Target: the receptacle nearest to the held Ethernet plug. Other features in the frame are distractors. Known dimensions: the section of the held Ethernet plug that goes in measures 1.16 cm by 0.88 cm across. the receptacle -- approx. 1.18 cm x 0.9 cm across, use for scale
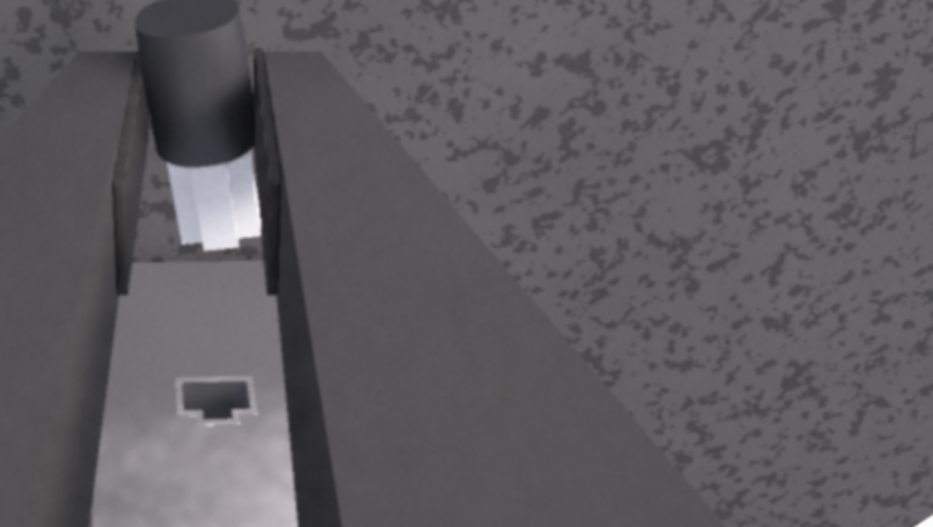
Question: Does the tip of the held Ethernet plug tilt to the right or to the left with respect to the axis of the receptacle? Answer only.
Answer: Right
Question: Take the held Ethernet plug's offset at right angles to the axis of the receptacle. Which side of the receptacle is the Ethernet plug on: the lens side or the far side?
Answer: the lens side
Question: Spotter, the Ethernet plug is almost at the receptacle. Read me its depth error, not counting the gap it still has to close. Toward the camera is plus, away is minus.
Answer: +9.6 mm
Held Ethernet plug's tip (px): [221, 227]
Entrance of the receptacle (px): [215, 395]
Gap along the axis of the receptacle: 44.5 mm
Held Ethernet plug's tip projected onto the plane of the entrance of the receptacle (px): [209, 437]
